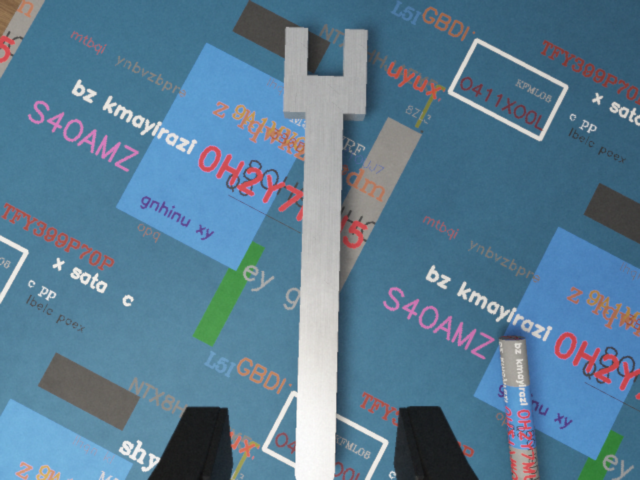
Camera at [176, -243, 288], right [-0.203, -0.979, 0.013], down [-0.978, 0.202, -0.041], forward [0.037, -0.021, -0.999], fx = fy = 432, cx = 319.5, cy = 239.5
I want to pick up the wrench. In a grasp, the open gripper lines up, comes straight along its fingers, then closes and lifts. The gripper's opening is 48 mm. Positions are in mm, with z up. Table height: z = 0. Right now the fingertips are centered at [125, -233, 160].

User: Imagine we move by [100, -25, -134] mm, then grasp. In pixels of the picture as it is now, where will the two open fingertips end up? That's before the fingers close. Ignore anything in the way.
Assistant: [282, 173] and [360, 174]

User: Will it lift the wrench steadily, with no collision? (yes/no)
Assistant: no

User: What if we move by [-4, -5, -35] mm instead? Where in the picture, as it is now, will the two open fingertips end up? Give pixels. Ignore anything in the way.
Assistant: [265, 406] and [394, 406]
